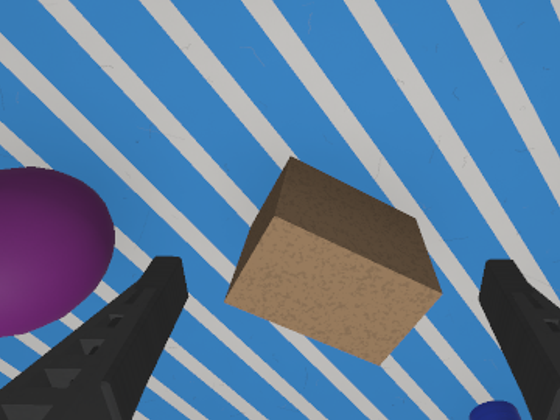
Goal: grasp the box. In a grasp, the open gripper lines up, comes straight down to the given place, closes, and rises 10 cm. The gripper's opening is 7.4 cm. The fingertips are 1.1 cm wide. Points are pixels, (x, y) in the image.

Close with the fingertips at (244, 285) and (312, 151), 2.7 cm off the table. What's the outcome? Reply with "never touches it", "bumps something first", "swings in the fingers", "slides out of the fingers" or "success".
success
